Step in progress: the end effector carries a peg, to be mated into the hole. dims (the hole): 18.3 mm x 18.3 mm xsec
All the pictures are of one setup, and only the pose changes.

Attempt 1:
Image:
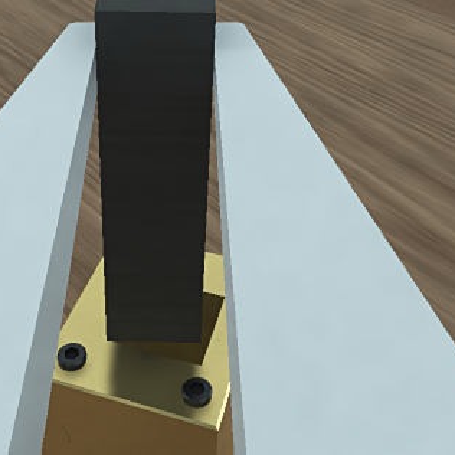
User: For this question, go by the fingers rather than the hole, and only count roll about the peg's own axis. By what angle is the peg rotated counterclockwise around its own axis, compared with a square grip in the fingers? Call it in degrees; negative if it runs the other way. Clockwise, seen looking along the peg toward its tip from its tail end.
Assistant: 0

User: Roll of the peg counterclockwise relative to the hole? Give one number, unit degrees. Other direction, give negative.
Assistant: +17

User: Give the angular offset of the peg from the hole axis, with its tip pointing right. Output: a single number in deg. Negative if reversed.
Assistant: 0
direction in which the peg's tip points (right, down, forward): [-0.02, 0.89, 0.46]

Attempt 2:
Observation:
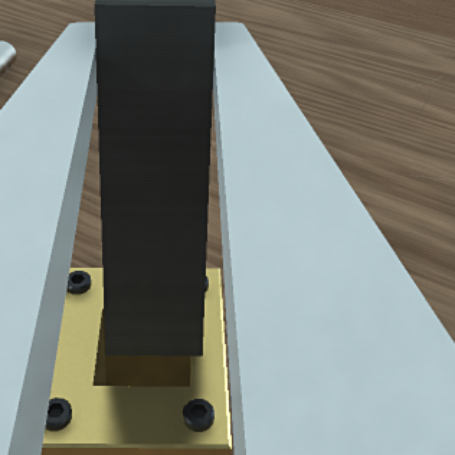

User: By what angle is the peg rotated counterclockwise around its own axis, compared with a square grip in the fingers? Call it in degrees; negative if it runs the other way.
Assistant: 0

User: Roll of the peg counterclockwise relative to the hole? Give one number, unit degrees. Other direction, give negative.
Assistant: 0

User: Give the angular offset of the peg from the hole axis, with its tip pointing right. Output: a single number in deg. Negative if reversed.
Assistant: -1
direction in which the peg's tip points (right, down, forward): [-0.02, 0.92, 0.40]

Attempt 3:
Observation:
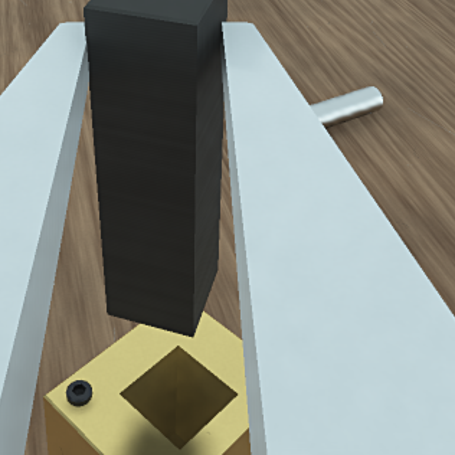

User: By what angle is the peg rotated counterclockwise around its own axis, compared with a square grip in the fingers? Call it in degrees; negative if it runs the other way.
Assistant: -18

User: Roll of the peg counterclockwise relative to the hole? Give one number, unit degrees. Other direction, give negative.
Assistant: +26

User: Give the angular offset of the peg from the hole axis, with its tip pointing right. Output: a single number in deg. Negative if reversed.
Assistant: +2
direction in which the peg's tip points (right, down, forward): [0.00, 0.85, 0.52]

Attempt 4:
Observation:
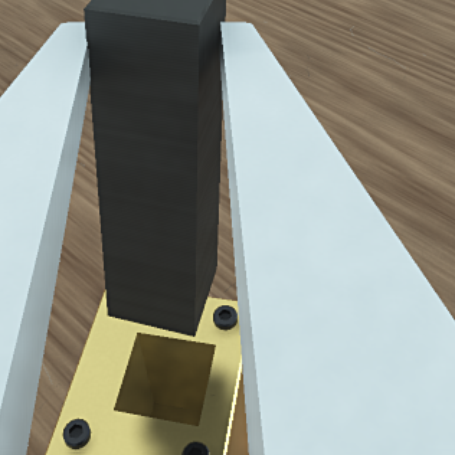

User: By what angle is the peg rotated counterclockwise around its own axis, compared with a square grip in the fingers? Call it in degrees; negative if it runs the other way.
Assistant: -16

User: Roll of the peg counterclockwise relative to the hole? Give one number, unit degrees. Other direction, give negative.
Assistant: -2

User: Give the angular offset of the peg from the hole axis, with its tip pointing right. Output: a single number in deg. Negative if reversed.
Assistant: -7
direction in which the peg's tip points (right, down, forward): [0.00, 0.85, 0.52]

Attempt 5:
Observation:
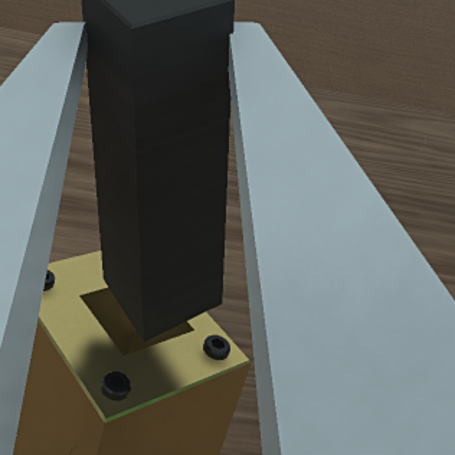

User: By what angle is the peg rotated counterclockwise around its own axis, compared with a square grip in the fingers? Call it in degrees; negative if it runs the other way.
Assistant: +31

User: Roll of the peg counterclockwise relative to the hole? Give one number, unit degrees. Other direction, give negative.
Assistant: -5

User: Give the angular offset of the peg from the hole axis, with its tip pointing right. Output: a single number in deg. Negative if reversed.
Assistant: +12
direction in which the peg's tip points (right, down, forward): [0.00, 0.85, 0.52]

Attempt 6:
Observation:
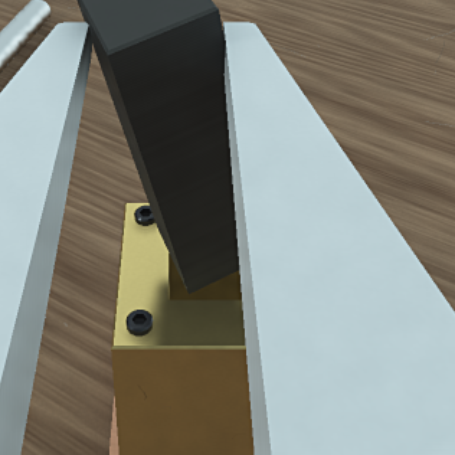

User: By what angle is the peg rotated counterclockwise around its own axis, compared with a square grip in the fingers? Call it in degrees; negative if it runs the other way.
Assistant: +23

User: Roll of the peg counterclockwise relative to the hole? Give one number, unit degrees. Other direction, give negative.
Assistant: +22

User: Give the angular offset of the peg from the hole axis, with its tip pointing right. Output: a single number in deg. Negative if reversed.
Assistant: +10
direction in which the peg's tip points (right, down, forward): [0.18, 0.72, 0.67]

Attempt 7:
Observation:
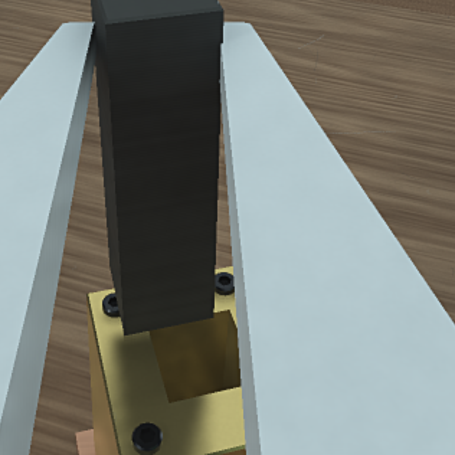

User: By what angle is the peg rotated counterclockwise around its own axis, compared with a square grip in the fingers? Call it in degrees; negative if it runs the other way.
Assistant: +14

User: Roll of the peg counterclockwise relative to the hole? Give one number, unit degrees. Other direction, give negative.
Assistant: -1

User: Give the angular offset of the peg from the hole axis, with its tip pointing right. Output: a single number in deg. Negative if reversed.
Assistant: +2
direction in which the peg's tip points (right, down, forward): [0.00, 0.85, 0.52]

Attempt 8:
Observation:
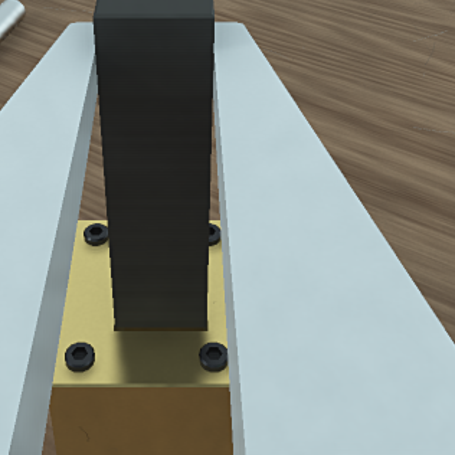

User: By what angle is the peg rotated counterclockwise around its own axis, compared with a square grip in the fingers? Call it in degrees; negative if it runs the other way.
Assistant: 0

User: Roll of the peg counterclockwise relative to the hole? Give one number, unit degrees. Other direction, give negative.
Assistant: 0

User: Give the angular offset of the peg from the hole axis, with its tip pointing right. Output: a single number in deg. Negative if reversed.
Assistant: 0
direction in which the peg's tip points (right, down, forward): [0.00, 0.85, 0.52]
